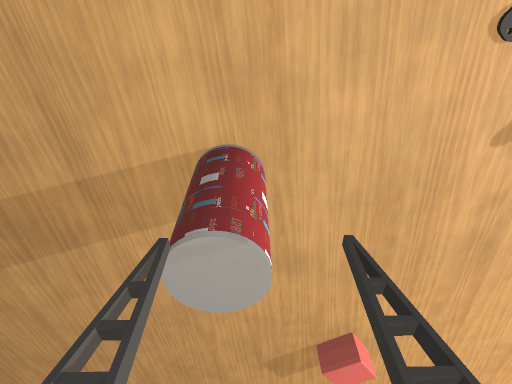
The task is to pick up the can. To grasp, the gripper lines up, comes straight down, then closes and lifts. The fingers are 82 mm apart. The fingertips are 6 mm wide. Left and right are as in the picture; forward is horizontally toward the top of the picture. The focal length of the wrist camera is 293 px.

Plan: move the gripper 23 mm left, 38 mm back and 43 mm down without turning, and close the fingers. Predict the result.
It's held firmly, and lifts cleanly.

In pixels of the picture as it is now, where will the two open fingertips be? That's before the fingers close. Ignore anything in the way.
(159, 240) and (282, 239)
